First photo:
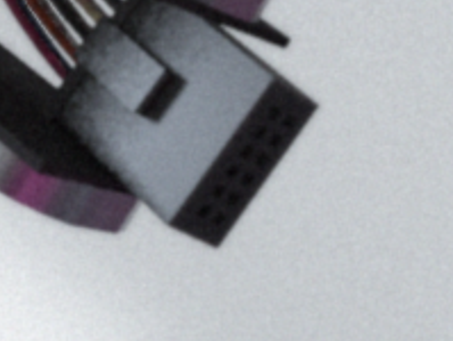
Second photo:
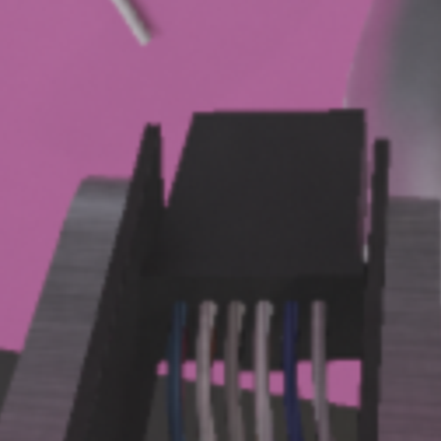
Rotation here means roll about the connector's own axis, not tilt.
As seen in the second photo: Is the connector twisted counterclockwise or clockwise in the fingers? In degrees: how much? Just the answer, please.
Counterclockwise, 5 degrees

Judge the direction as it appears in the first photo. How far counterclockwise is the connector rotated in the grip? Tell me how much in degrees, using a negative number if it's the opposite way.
-5
